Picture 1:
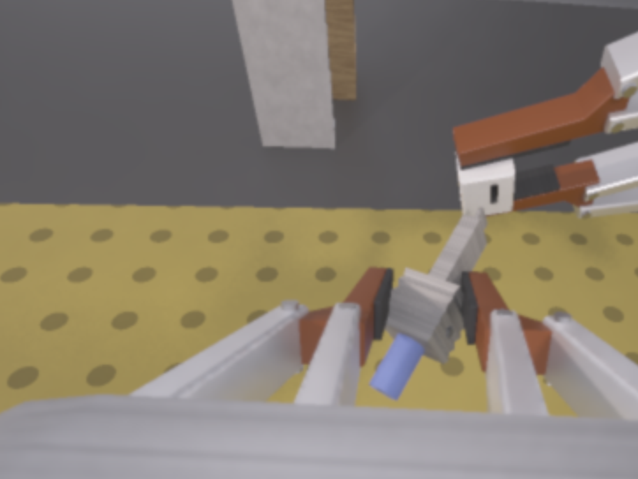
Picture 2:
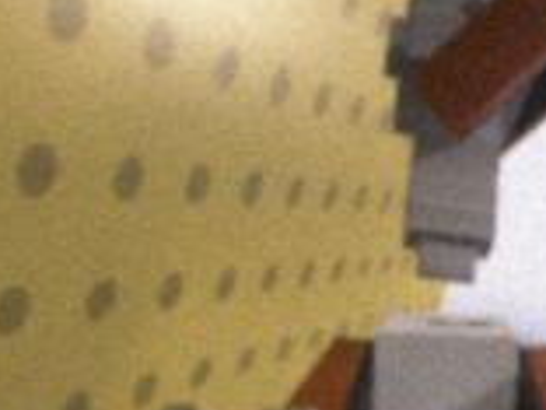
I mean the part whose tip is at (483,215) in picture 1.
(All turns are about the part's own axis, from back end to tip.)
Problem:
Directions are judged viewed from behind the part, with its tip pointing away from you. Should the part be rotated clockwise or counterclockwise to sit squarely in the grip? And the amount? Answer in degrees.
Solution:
19.1 degrees clockwise
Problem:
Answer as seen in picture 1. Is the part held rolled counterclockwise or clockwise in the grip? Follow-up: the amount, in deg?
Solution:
19.1 degrees counterclockwise
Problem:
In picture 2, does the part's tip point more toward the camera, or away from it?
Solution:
Toward
